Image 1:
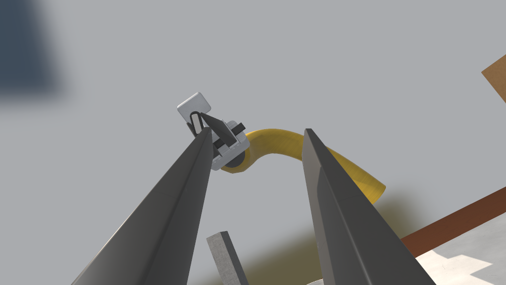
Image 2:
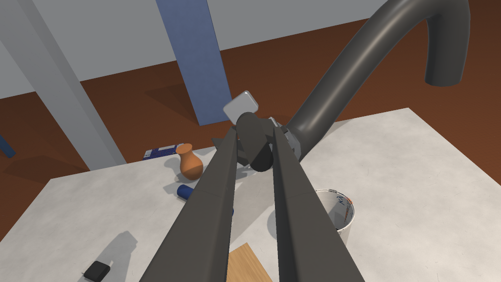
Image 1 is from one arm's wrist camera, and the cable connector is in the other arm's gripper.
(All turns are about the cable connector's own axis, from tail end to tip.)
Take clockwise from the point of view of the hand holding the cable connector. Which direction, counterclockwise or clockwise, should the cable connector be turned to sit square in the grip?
clockwise

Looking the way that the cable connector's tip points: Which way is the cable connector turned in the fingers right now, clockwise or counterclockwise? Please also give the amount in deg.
counterclockwise, 22 degrees

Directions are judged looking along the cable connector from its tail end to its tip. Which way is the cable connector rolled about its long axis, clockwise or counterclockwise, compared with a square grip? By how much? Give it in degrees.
counterclockwise, 22 degrees

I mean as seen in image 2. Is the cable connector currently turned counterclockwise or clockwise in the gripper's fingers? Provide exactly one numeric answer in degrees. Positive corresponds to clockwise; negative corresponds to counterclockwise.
-22
